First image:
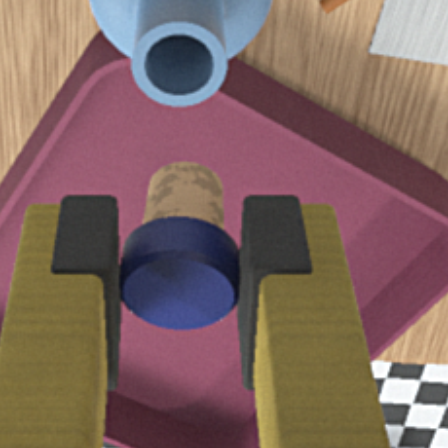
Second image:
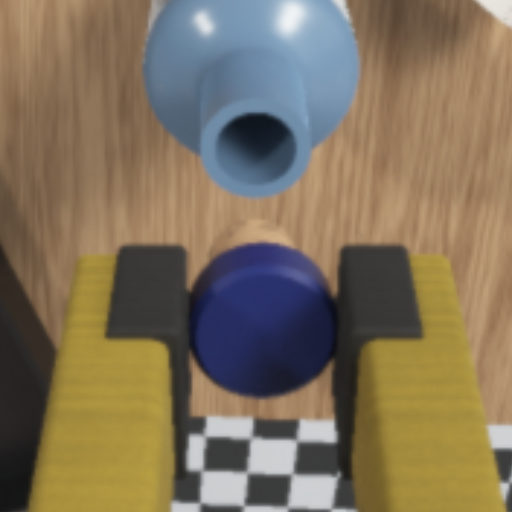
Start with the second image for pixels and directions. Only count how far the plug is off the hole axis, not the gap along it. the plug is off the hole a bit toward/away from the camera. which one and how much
toward, 2 mm
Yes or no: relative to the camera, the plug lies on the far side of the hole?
No
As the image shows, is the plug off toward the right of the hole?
No
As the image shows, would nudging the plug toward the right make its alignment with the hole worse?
No
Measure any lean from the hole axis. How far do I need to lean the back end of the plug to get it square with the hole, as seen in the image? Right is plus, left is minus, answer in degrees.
-3°
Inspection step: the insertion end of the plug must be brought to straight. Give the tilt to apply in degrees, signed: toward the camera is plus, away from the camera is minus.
7°
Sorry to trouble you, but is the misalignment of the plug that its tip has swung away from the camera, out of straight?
Yes
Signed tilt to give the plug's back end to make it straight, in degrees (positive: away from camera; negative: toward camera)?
+7°
